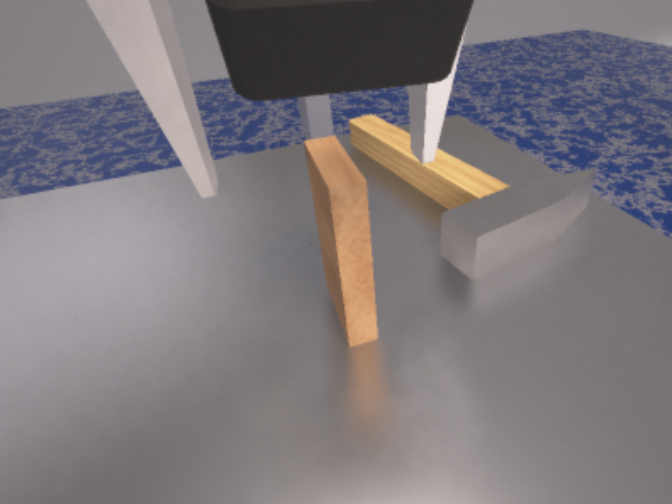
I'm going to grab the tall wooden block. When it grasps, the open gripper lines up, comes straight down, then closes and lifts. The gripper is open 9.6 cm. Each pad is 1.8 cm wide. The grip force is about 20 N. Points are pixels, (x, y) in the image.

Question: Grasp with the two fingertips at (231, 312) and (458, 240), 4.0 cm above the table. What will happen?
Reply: It's held firmly, and lifts cleanly.
